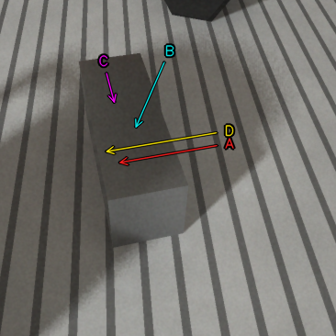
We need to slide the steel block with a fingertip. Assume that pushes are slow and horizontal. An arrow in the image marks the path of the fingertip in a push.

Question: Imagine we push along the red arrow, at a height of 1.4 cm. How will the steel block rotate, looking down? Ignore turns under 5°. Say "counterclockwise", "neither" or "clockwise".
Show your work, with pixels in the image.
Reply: The push goes from [217, 145] to [120, 162].
In the image, it goes mostly left.
The center of mass is at [127, 141].
The push's line passes below the center of mass.
Pushing left, below the center of mass, turns it clockwise.
Answer: clockwise
